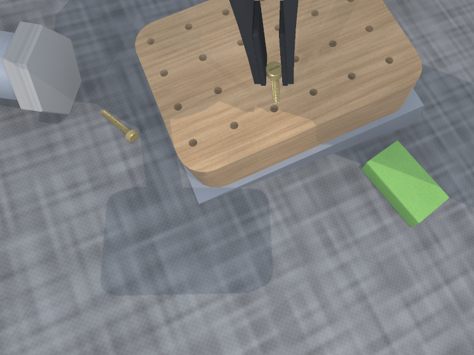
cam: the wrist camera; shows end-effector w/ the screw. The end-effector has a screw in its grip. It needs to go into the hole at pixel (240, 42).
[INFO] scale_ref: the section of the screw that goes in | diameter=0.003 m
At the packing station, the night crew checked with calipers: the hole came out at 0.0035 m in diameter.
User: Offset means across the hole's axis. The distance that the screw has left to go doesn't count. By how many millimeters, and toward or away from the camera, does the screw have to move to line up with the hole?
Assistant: 36.5 mm away from the camera.

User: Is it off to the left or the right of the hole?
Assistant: right

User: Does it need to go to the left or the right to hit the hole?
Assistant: left
